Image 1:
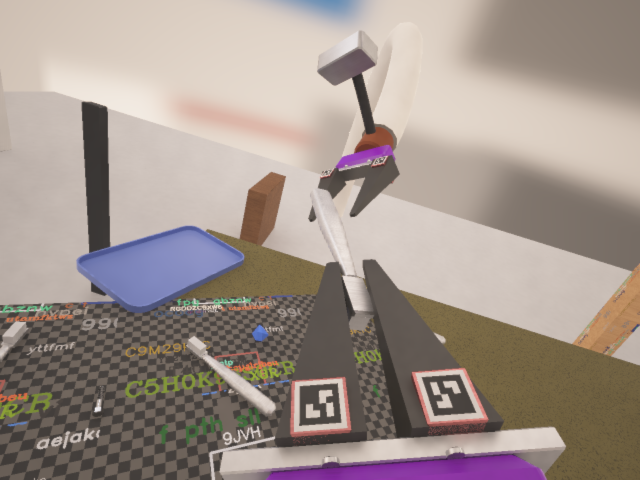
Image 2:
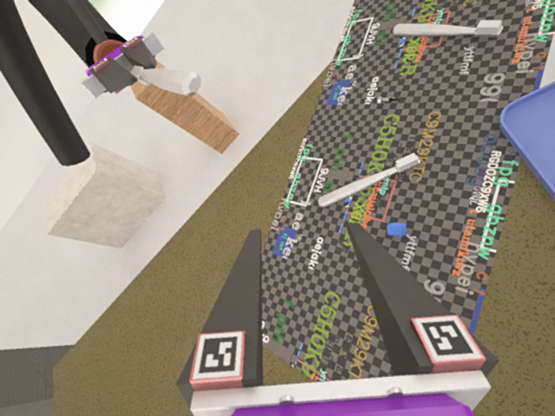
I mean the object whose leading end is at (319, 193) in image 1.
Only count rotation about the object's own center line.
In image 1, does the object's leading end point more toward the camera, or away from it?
away

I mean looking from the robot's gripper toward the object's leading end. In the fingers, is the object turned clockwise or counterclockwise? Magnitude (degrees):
clockwise, 19.4 degrees
